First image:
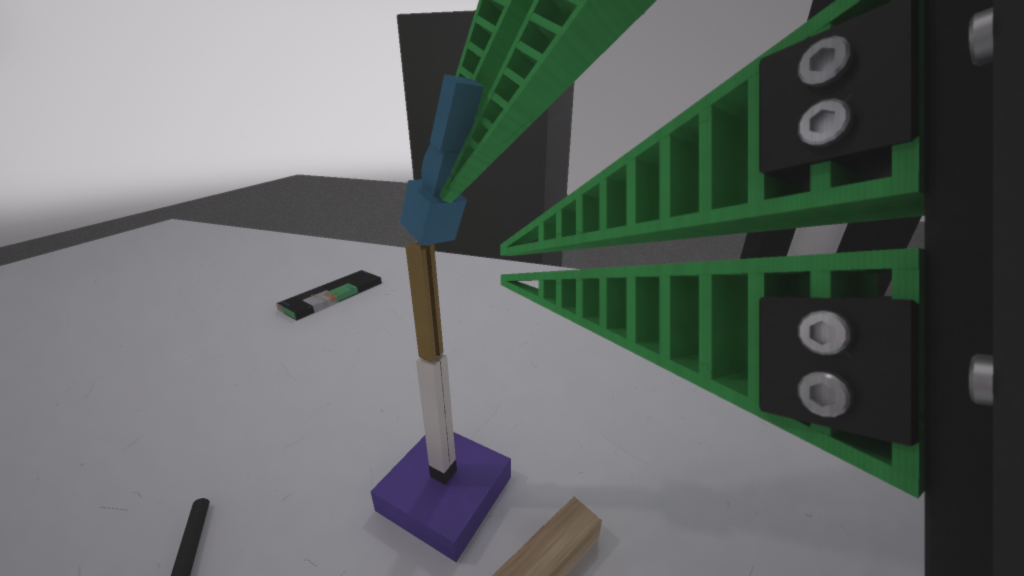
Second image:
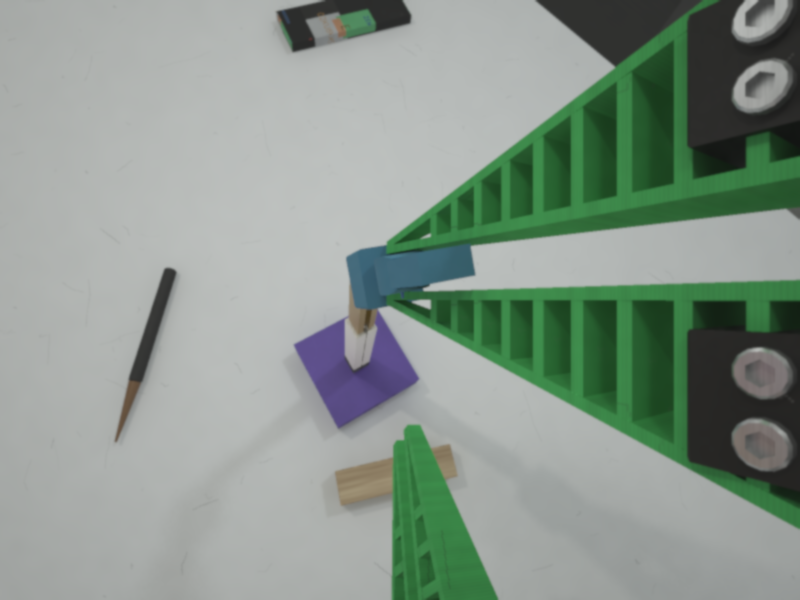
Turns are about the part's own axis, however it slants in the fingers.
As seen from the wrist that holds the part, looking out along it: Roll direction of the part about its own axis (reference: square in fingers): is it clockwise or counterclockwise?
counterclockwise
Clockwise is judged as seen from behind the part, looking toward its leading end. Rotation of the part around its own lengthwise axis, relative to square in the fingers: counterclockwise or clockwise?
counterclockwise
